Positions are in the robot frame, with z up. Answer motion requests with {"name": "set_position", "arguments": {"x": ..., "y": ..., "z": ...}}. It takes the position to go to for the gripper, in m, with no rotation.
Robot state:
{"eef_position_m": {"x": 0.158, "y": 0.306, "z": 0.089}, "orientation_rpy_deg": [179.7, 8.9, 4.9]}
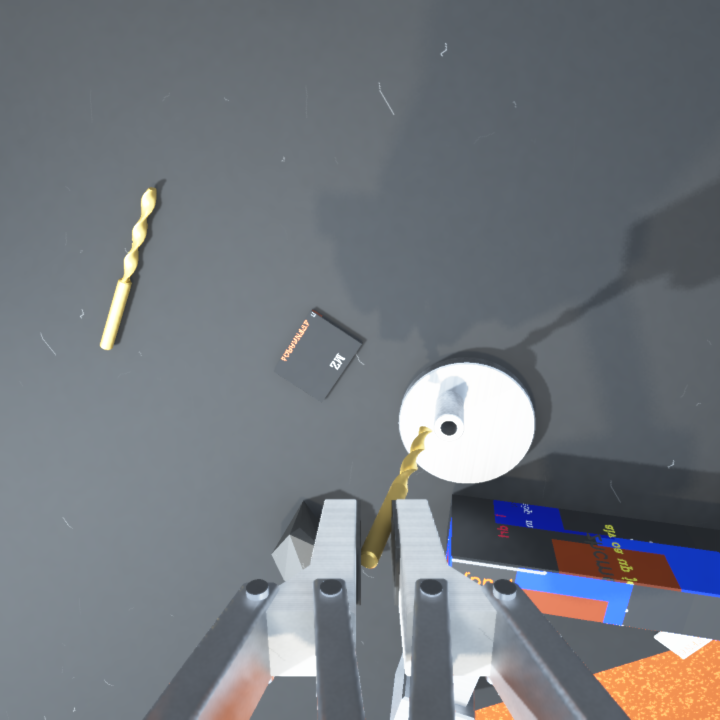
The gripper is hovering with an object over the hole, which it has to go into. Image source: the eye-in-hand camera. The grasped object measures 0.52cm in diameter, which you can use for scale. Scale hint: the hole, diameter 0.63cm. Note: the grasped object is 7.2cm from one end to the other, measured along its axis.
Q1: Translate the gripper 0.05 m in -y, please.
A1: {"name": "set_position", "arguments": {"x": 0.158, "y": 0.256, "z": 0.089}}

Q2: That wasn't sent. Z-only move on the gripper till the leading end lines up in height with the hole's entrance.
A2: {"name": "set_position", "arguments": {"x": 0.158, "y": 0.306, "z": 0.085}}
